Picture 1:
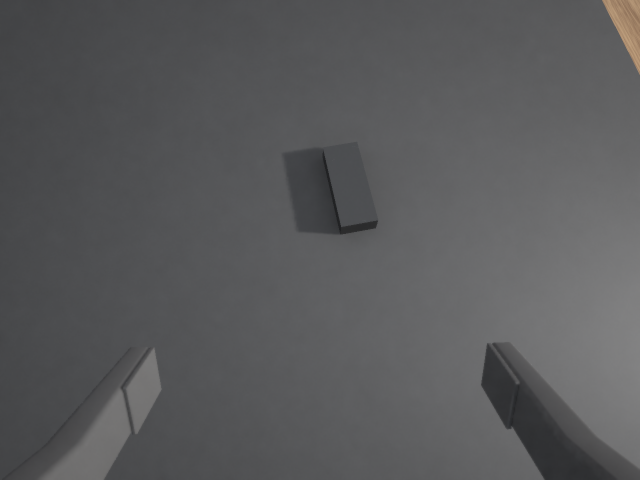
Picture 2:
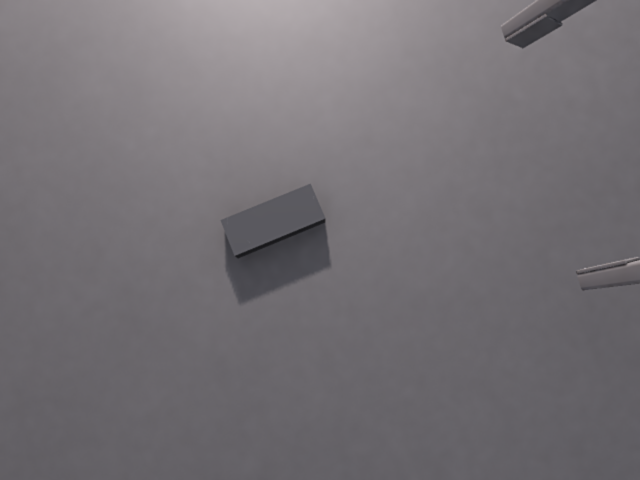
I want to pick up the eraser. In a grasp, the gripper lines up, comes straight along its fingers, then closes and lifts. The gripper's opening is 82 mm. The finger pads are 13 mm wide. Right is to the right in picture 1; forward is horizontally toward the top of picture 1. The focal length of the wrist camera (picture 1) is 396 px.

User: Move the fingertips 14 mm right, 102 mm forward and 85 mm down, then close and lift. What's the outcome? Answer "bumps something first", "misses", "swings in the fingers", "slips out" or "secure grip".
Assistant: secure grip

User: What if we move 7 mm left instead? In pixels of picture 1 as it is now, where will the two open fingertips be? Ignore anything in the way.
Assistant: [130, 368] and [455, 364]

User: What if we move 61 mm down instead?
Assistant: [217, 377] and [424, 374]

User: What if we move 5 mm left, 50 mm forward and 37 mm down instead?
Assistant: [200, 237] and [413, 234]

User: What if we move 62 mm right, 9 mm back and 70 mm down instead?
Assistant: [372, 401] and [573, 398]

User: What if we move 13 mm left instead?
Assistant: [107, 368] and [432, 364]

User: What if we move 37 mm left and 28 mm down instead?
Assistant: [75, 373] and [333, 370]

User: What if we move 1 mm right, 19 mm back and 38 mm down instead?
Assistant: [196, 437] and [450, 433]

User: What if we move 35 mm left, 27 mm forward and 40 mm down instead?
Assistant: [115, 297] and [337, 294]
